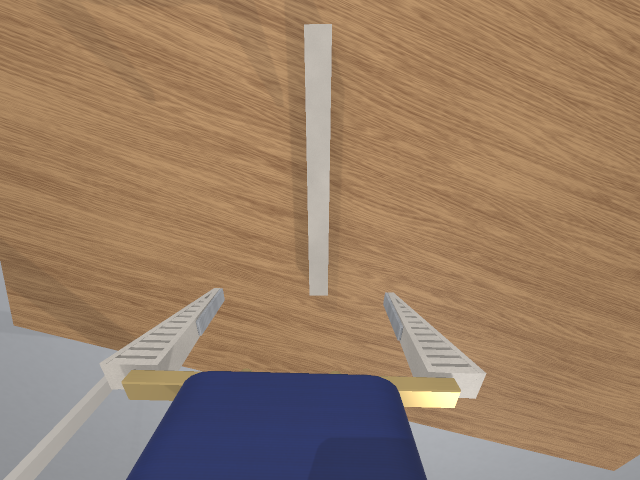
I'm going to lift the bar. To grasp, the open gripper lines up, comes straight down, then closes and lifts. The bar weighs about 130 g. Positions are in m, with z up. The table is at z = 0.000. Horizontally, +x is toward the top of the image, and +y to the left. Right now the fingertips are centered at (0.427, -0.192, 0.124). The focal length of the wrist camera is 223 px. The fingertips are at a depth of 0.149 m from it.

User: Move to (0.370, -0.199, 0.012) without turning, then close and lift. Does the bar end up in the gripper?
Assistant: Yes.

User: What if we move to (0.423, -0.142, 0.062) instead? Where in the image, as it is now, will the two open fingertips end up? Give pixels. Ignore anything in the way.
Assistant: (198, 258) and (312, 261)

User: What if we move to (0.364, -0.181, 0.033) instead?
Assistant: (255, 292) and (348, 295)

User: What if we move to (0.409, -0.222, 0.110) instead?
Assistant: (275, 303) and (416, 307)

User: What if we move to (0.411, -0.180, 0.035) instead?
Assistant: (249, 256) and (349, 259)
